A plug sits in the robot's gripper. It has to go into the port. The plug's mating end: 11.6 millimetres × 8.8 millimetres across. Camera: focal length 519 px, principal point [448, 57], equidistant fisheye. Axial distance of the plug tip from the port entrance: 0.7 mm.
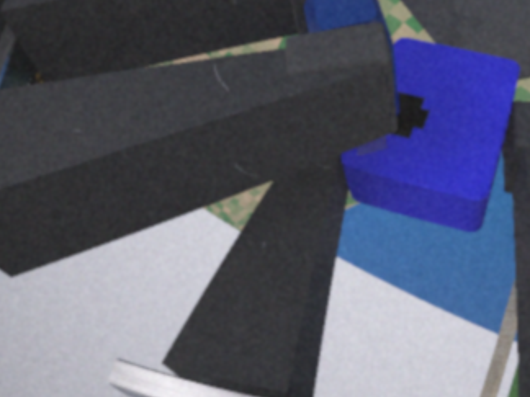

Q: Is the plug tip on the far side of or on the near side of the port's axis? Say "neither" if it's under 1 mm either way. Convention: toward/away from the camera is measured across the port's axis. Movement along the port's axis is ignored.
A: near side
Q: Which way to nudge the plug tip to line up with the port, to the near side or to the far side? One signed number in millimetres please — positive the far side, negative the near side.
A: 4
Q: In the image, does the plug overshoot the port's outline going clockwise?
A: No.
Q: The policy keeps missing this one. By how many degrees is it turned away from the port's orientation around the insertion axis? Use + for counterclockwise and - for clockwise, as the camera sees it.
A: 33.6°
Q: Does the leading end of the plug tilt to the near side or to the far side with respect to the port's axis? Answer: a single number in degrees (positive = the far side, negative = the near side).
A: 2.5
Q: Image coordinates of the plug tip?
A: [366, 131]
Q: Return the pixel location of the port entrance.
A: [402, 114]
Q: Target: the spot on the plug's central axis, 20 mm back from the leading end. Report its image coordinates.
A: [356, 76]
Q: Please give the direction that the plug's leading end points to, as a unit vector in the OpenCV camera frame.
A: [-0.02, 0.65, 0.76]
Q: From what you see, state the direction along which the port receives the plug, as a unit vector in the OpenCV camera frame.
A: [-0.03, 0.68, 0.73]
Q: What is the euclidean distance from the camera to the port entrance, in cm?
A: 12.2 cm
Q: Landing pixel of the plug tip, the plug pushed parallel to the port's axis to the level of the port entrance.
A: [367, 133]
